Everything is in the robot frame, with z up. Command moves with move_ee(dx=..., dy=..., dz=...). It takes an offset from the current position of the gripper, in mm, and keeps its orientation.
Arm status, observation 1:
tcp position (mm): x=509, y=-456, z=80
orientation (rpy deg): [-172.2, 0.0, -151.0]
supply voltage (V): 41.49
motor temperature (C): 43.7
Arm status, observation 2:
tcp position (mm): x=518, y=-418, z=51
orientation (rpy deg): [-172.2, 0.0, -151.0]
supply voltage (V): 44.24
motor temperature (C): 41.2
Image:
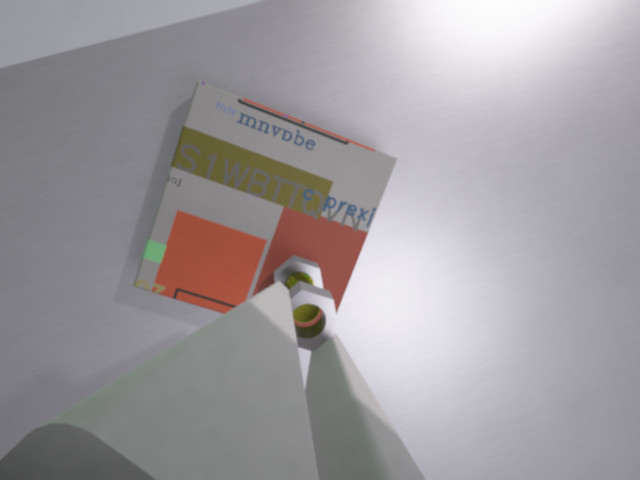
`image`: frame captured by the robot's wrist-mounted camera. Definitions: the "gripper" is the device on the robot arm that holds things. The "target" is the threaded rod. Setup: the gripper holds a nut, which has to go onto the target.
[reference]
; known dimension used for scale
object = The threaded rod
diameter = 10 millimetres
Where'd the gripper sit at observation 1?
x=509, y=-456, z=80
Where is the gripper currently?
x=518, y=-418, z=51
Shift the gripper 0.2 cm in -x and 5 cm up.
move_ee(dx=-2, dy=0, dz=50)
